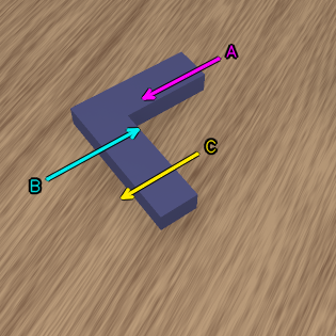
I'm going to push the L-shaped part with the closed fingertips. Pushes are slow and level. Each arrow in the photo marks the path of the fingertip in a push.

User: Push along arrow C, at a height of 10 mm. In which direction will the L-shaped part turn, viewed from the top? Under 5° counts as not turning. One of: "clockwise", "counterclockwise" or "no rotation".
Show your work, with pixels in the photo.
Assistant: The push goes from (197, 153) to (122, 197).
In the photo, it goes mostly left.
The center of mass is at (141, 129).
The push's line passes below the center of mass.
Pushing left, below the center of mass, turns it clockwise.
Answer: clockwise
